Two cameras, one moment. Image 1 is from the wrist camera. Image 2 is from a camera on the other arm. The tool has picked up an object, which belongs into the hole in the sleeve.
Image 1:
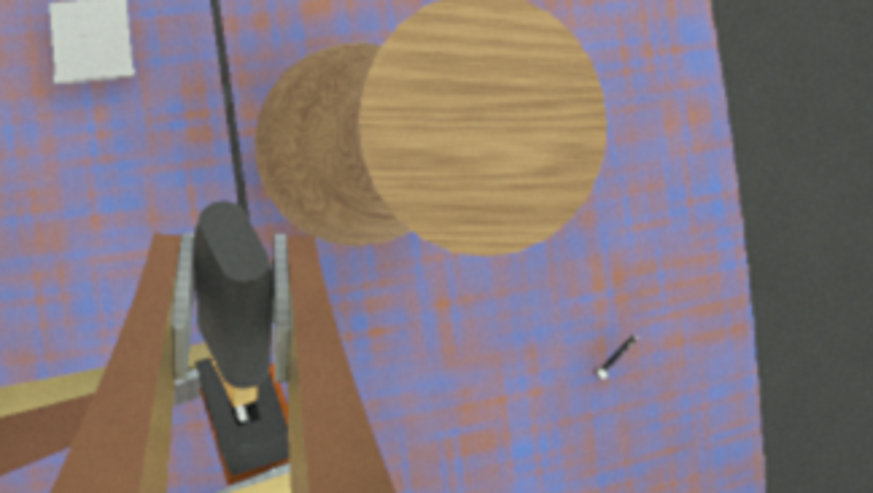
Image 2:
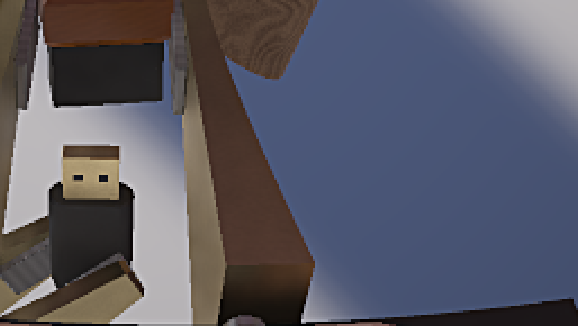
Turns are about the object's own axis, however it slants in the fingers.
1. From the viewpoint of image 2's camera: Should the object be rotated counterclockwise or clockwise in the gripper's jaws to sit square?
Counterclockwise
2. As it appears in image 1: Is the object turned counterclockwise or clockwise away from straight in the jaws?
Counterclockwise
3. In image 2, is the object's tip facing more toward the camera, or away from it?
Toward
